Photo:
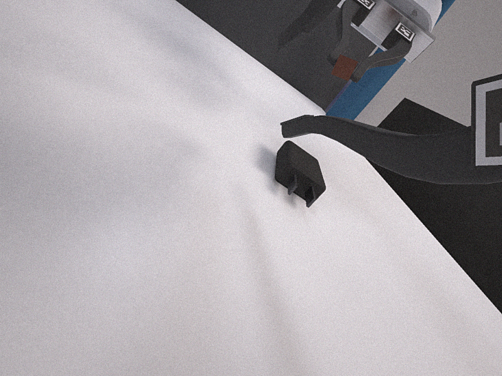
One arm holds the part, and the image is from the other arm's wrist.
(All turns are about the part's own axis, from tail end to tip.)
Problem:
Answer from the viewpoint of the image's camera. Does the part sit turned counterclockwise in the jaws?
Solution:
Yes
